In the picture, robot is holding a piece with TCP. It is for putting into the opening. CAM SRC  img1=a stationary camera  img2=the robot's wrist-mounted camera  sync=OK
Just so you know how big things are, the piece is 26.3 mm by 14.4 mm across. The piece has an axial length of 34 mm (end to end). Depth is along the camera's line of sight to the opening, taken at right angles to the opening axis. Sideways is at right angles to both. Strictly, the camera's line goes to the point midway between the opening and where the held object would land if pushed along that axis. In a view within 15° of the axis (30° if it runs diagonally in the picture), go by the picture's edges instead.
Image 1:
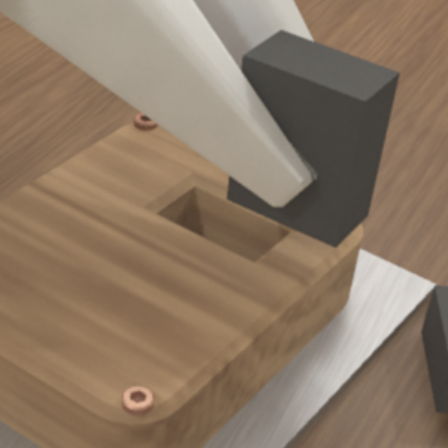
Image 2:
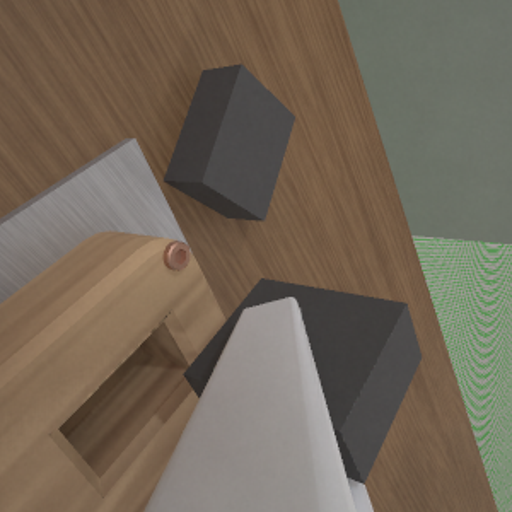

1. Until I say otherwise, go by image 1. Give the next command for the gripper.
Roll the piece 2° clockwise, as seen from its rear end. Move the piece 15.5 mm to the left and 9.5 mm further from the camera. Then guide it straight in.
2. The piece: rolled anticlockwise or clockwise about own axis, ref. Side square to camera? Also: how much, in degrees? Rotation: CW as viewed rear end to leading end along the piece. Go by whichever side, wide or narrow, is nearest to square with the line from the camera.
clockwise, 25°
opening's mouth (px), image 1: (223, 216)
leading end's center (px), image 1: (297, 208)
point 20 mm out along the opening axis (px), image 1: (232, 139)
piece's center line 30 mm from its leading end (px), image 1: (318, 80)
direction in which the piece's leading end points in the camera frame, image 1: [-0.07, 0.75, 0.66]
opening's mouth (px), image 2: (139, 398)
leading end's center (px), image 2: (238, 346)
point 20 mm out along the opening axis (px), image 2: (212, 430)
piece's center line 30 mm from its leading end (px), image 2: (368, 383)
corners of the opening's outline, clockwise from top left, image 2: (170, 323), (198, 372), (106, 482), (64, 432)
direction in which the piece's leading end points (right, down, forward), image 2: [-0.80, -0.07, 0.60]
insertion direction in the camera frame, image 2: [-0.80, -0.07, 0.60]
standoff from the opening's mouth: 11.4 mm
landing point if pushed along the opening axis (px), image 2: (200, 335)
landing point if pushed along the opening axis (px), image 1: (290, 250)
